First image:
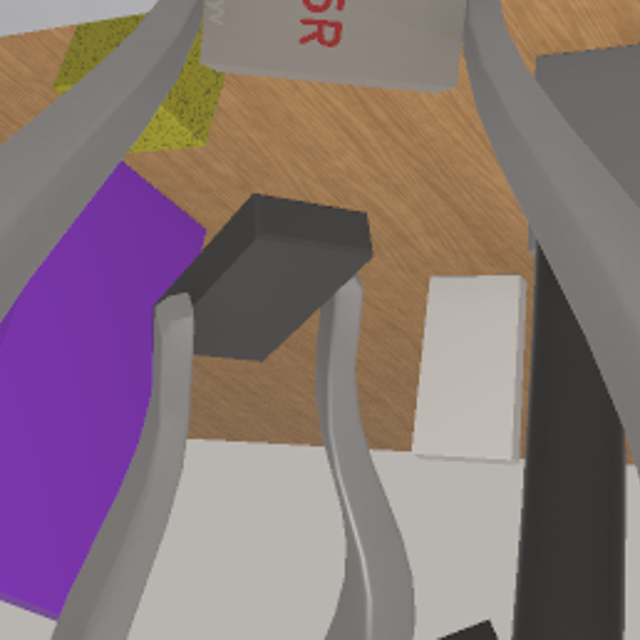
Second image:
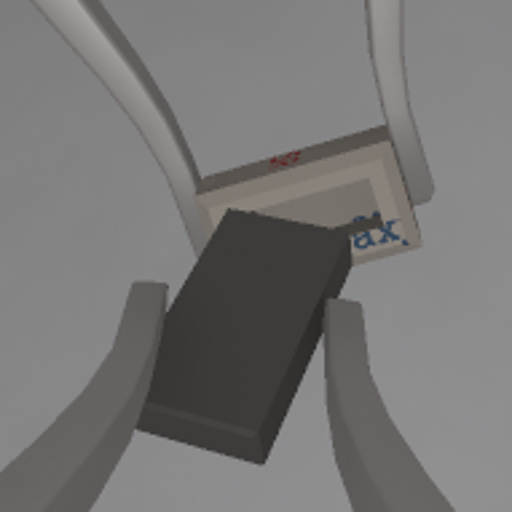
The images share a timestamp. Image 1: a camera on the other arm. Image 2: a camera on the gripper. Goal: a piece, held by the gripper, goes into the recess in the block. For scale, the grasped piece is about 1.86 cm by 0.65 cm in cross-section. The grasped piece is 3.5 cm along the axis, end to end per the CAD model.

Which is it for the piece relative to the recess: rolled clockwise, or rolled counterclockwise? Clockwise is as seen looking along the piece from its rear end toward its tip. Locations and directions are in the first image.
clockwise
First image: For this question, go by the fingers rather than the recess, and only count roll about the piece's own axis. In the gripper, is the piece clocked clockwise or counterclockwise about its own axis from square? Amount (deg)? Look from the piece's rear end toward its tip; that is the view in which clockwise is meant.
11° counterclockwise
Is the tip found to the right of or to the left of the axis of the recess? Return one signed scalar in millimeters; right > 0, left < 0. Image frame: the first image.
-1.5
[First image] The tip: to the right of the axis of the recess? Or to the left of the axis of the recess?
left
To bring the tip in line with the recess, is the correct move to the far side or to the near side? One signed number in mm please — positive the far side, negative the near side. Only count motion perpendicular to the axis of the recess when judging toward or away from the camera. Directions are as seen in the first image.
4.8
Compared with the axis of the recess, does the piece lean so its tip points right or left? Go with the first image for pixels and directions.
right
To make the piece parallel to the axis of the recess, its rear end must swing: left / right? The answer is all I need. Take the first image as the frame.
right
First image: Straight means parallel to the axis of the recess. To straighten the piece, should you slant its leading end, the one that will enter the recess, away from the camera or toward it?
away
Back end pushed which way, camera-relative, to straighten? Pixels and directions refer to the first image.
Toward the camera.
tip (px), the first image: (315, 223)
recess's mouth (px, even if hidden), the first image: (342, 61)
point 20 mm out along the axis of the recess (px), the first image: (329, 191)
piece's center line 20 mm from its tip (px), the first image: (251, 289)
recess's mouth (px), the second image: (315, 219)
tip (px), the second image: (291, 233)
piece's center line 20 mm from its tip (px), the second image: (238, 337)
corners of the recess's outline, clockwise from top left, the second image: (248, 212), (369, 177), (384, 226), (263, 260)
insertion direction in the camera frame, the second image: [0.08, -0.15, 0.99]
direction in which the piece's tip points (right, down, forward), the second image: [0.37, -0.59, 0.72]
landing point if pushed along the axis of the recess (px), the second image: (298, 194)
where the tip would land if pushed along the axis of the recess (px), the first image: (329, 75)
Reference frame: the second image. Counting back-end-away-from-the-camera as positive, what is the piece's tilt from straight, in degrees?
32 degrees
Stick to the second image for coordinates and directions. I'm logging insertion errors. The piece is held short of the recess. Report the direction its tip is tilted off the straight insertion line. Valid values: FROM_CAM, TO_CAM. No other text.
TO_CAM
